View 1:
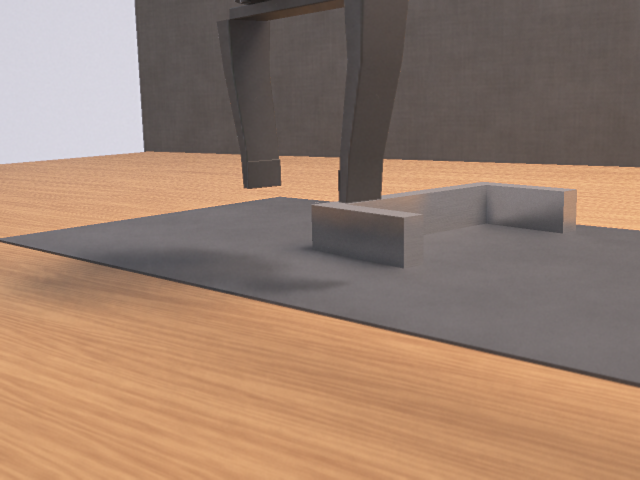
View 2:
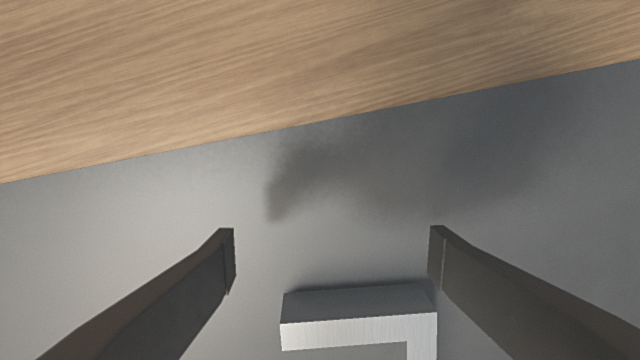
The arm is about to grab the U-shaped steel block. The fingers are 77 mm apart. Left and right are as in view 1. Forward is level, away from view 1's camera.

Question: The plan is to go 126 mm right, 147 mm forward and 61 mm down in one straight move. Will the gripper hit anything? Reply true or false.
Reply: true
